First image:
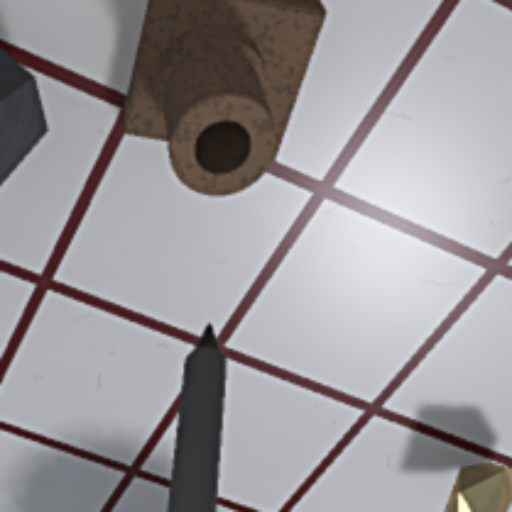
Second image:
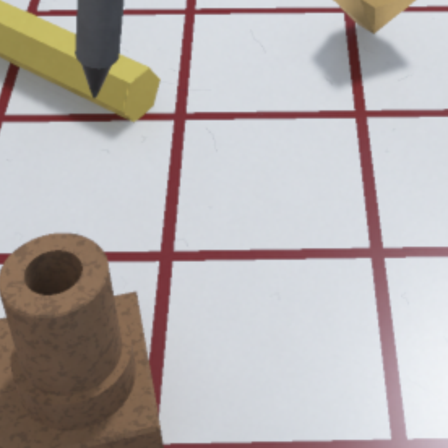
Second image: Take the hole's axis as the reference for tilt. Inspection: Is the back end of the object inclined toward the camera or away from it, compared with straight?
The back end is inclined 6° toward the camera.
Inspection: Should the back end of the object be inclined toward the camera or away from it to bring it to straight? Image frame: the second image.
The back end should be inclined 6° away from the camera.
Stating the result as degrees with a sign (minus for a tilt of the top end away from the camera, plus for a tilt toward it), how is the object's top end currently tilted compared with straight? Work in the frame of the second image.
+6°
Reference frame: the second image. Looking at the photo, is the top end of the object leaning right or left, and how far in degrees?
Right, 9°
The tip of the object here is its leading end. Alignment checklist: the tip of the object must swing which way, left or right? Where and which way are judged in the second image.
right
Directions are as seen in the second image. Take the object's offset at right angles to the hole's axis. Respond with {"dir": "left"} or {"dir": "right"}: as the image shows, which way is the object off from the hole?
{"dir": "right"}
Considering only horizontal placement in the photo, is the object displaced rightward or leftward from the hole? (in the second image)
It's displaced rightward.
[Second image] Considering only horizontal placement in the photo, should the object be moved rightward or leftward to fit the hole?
It should be moved leftward.
